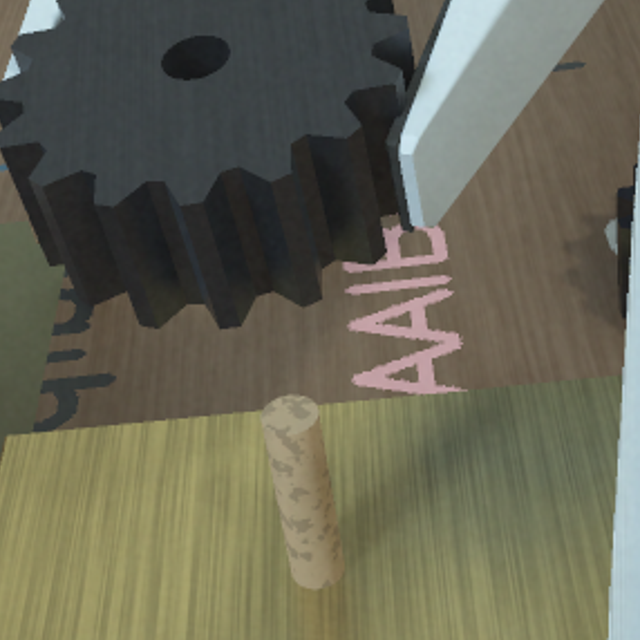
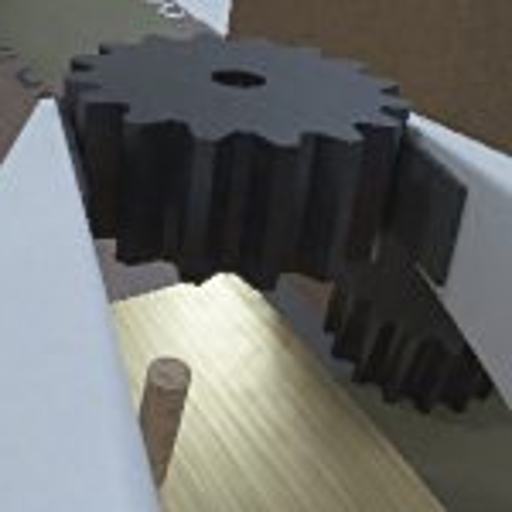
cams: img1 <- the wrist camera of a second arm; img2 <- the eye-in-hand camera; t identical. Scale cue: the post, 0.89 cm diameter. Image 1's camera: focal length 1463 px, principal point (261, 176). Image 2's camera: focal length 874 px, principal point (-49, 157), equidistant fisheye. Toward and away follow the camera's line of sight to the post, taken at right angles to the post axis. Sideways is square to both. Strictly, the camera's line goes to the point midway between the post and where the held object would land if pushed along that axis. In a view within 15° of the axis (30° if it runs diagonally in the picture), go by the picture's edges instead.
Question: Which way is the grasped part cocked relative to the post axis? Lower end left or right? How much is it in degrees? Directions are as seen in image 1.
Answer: right, 4°
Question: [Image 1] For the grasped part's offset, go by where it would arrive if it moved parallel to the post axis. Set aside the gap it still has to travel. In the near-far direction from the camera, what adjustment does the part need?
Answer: Move it nearer the camera.
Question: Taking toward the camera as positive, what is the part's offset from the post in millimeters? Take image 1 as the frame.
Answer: -3.0 mm
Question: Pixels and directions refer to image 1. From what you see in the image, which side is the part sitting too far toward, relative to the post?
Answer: The left
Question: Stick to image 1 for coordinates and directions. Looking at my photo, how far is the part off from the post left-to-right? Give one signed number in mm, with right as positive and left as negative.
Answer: -2.0 mm
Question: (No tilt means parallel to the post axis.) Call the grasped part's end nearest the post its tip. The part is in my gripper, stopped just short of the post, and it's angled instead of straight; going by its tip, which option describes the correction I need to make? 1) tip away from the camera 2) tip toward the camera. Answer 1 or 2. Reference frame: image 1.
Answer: 2
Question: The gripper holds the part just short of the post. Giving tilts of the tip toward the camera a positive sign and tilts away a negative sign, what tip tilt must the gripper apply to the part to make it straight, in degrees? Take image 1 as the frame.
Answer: +9°
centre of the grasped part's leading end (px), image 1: (230, 179)
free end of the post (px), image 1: (289, 414)
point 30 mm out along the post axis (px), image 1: (260, 256)
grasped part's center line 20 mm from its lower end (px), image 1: (198, 67)
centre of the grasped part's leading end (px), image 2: (225, 204)
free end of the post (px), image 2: (169, 372)
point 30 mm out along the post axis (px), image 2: (194, 253)
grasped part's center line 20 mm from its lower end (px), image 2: (237, 88)
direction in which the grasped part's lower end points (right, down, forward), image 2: [0.02, 0.92, 0.39]
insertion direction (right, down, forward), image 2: [0.01, 0.84, 0.54]
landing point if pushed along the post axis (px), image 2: (187, 378)
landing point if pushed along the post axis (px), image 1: (274, 404)
